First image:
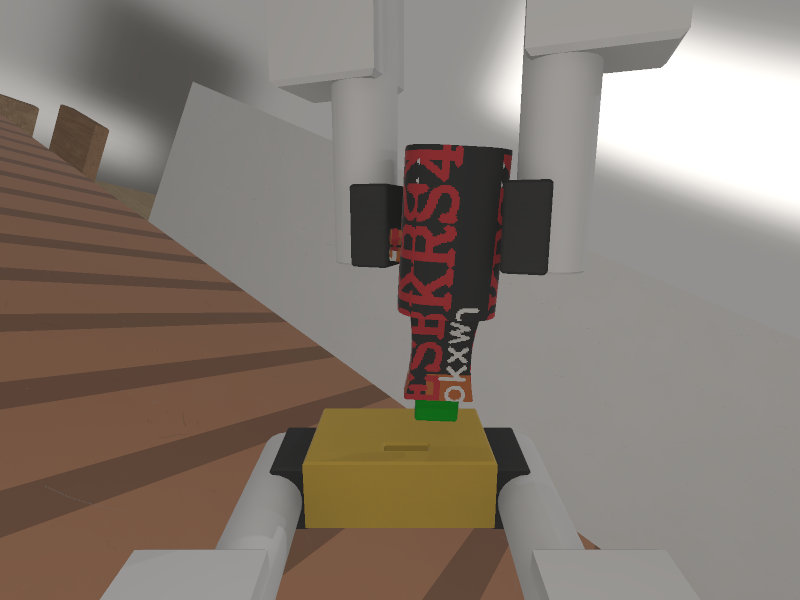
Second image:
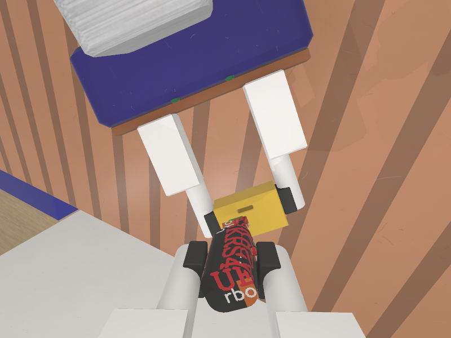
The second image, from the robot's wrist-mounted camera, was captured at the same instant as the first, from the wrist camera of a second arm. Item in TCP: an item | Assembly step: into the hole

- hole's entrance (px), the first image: x=406, y=446
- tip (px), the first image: x=435, y=418
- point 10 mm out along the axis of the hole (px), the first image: x=406, y=406
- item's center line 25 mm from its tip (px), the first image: x=443, y=314
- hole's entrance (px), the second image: x=245, y=209
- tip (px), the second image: x=236, y=219
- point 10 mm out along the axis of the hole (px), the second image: x=246, y=217
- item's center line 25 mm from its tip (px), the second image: x=233, y=241
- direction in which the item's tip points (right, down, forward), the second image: [0.09, -0.26, 0.96]
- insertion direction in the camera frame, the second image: [0.03, -0.29, 0.96]
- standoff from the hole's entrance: 6 mm
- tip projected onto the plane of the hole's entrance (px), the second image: x=236, y=214
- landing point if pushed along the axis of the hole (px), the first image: x=435, y=443

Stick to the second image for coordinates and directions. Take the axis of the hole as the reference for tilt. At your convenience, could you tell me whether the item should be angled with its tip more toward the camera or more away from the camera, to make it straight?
Toward

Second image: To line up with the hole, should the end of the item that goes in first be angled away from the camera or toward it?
toward

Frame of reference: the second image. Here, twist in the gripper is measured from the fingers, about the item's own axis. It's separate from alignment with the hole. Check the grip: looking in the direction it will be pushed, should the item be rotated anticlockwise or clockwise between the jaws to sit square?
It should be rotated clockwise between the jaws.

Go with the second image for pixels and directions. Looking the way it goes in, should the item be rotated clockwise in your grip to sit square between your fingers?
Yes

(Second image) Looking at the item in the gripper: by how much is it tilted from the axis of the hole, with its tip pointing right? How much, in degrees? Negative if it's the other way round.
4

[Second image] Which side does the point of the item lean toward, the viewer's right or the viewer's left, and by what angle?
The viewer's right, 4°

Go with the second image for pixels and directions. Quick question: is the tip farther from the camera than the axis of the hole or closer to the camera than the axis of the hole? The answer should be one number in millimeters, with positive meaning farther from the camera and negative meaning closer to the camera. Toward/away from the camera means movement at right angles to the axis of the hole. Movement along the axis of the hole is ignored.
3

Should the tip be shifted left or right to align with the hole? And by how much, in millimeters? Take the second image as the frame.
6 mm right

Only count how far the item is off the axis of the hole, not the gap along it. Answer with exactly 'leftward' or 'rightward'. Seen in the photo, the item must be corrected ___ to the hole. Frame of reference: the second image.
rightward
